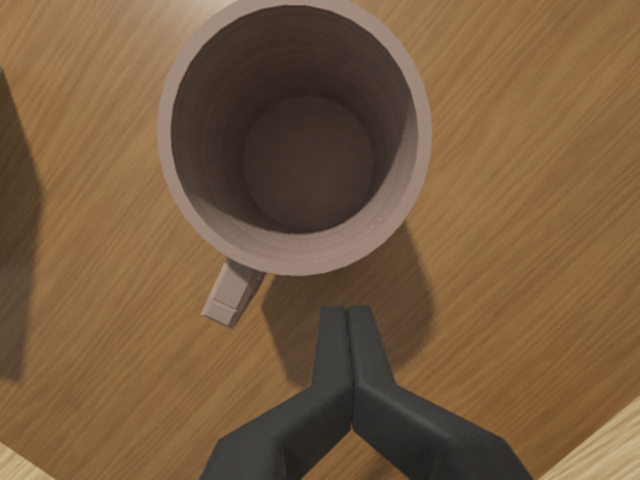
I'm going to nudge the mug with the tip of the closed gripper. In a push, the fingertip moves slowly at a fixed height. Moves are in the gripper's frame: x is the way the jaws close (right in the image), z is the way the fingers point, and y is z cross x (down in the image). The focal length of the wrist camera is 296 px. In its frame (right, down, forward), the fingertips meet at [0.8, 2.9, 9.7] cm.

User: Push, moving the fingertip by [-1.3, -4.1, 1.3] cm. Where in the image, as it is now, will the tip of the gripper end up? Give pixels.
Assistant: [301, 199]

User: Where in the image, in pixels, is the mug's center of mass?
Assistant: [297, 173]

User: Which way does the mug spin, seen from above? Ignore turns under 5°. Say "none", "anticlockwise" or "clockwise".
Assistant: none
